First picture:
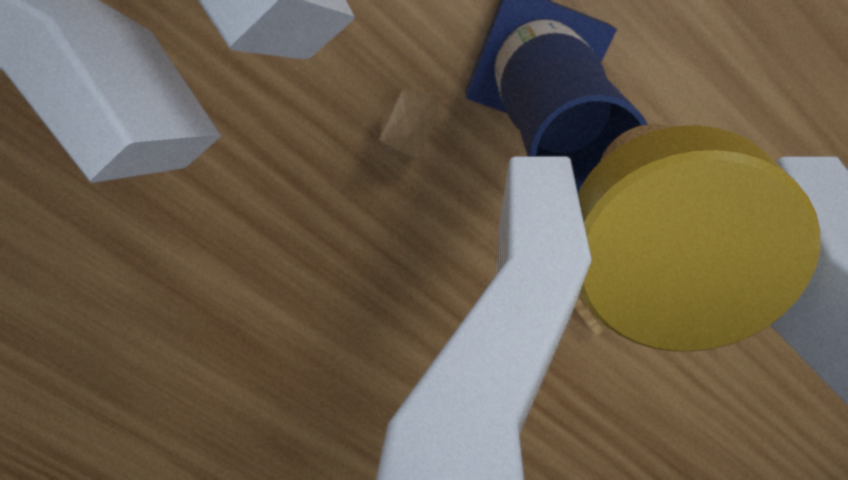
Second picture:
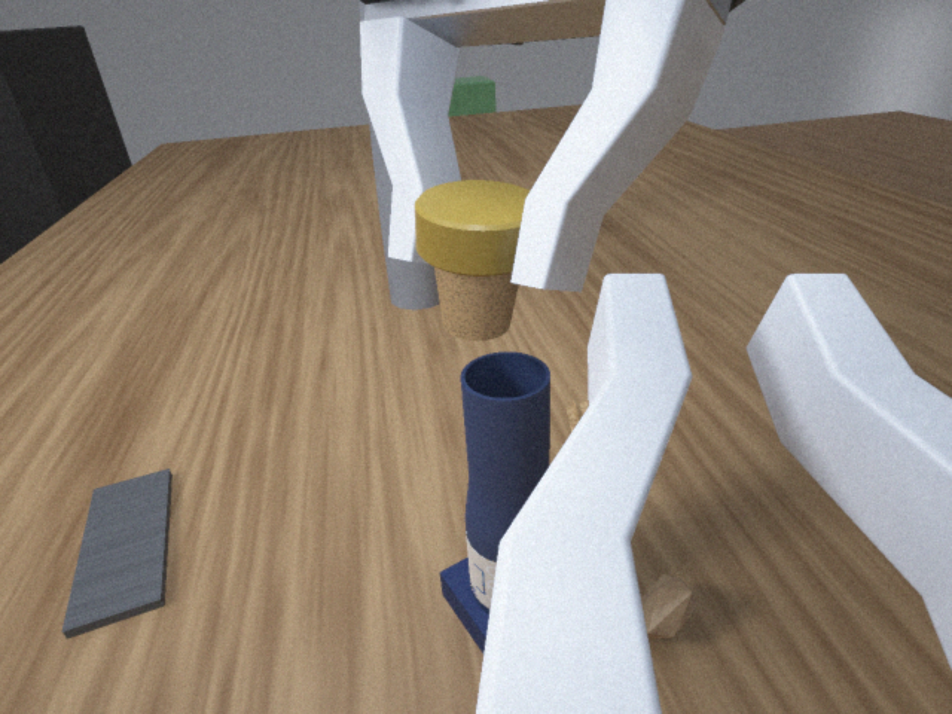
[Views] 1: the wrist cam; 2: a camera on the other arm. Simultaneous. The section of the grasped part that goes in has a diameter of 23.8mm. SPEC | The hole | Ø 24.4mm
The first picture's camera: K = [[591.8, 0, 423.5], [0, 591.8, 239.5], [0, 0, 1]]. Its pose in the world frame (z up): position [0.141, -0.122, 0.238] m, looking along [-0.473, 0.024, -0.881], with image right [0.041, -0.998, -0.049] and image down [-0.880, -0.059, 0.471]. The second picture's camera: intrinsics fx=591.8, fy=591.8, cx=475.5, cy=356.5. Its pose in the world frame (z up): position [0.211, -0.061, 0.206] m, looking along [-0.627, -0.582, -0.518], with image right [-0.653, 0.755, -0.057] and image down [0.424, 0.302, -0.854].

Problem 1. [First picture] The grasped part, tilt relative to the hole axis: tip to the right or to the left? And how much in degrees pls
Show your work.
Tip at [649, 172]
30 mm back along its center line: [683, 242]
If it were straight, that would be at [705, 244]
The difference has a component of 21.1 px to the left
At about 6.65 px/mm, that's 21.1 / 6.65 = 3.2 mm
Its tail end leans asin(3.2 / 30) = 6° that way, so its tip points to the right
Answer: 6° right

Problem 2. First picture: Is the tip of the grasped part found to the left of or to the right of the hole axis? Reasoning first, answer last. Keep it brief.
Tip at [649, 172], hole at [590, 154]
Gap along the axis ≈ 16.7 mm
Pushed straight in, it lands at [627, 144]
Its miss has a component of 35.2 px to the right
Scale that way ≈ 4.52 px/mm
Offset = 35.2 / 4.52 = 7.8 mm
Answer: Right

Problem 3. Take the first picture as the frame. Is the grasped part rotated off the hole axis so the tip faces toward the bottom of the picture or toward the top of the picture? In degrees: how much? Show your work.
Tip at [649, 172]
30 mm back along its center line: [683, 242]
If it were straight, that would be at [705, 244]
The difference has a component of 1.2 px toward the top of the picture
At about 5.9 px/mm, that's 1.2 / 5.9 = 0.2 mm
Its tail end leans asin(0.2 / 30) = 0° that way
Answer: 0°

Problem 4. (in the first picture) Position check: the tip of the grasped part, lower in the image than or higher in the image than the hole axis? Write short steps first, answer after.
Tip at [649, 172], hole at [590, 154]
Gap along the axis ≈ 16.7 mm
Pushed straight in, it lands at [627, 144]
Its miss has a component of 10.9 px toward the top of the picture
Scale that way ≈ 4.31 px/mm
Offset = 10.9 / 4.31 = 2.5 mm
Answer: Higher
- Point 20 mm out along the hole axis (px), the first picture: [611, 189]
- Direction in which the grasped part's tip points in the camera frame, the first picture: [0.15, -0.46, 0.87]
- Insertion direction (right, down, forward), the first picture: [0.05, -0.47, 0.88]
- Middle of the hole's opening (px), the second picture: [505, 374]
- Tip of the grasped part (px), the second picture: [476, 322]
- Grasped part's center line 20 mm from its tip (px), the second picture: [478, 259]
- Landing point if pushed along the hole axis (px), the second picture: [479, 370]

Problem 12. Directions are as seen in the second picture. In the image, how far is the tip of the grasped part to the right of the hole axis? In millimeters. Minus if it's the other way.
-7.6

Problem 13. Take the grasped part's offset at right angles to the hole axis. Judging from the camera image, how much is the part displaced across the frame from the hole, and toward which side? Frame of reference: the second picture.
7.6 mm toward the left

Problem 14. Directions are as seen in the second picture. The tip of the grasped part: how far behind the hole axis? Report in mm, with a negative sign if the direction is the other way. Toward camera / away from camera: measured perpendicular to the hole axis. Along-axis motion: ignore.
+2.9

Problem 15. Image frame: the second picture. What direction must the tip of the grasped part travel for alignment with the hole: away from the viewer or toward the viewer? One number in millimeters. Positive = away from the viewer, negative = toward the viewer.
-2.9
